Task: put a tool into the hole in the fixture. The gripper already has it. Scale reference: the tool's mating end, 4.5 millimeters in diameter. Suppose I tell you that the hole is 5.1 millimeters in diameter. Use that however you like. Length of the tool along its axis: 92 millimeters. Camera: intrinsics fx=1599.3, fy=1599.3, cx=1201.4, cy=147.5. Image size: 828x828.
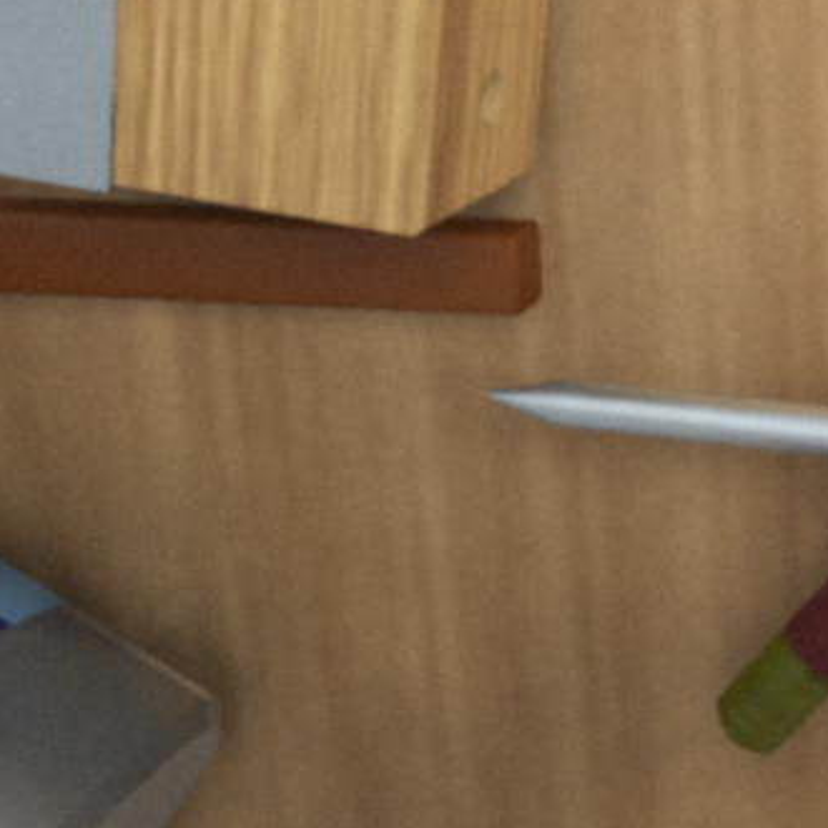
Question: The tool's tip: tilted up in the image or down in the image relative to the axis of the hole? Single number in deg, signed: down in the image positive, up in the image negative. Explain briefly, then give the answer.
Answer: Tip at (490, 394)
30 mm back along its center line: (814, 430)
If it were straight, that would be at (812, 449)
The difference has a component of 19.9 px up in the image
At about 10.99 px/mm, that's 19.9 / 10.99 = 1.8 mm
Its back end leans asin(1.8 / 30) = 3° that way, so its tip points down in the image
So: 3
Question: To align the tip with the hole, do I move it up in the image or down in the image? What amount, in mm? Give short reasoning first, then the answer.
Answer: Tip at (490, 394), hole at (490, 99)
Gap along the axis ≈ 1.8 mm
Pushed straight in, it lands at (470, 391)
Its miss has a component of 291.6 px down in the image
Scale that way ≈ 11.24 px/mm
Offset = 291.6 / 11.24 = 25.9 mm
So: 25.9 mm up
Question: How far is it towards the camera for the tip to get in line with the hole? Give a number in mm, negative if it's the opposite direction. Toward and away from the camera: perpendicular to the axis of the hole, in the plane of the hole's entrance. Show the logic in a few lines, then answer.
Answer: Tip at (490, 394), hole at (490, 99)
Gap along the axis ≈ 1.8 mm
Pushed straight in, it lands at (470, 391)
Its miss has a component of 48.1 px away from the camera
Scale that way ≈ 4.33 px/mm
Offset = 48.1 / 4.33 = 11.1 mm
So: 11.1
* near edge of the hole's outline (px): (479, 94)
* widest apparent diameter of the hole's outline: 58 px
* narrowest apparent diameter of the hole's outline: 23 px
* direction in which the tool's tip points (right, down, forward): [-0.99, -0.11, -0.02]
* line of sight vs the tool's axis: 68 degrees
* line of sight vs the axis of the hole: 68 degrees
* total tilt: 4 degrees
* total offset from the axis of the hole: 28.2 mm
